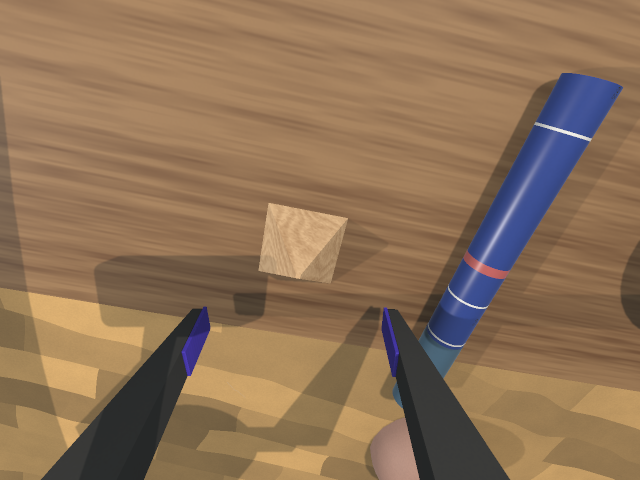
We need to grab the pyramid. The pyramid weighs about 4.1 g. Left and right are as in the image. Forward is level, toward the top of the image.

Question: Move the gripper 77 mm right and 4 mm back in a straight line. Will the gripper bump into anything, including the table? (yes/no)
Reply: yes
